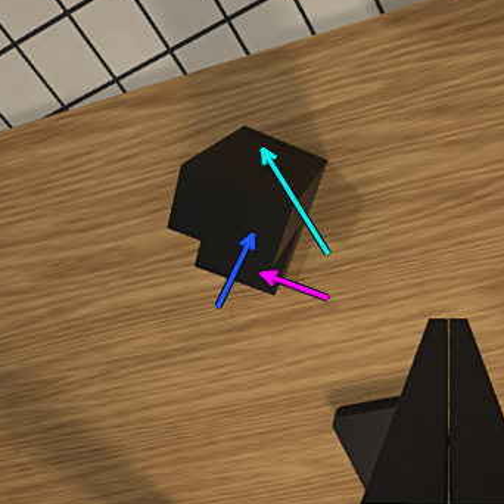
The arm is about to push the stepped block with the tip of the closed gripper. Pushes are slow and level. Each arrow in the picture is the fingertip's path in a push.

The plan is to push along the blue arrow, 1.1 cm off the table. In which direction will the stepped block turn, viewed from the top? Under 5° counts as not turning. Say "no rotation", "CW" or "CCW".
no rotation
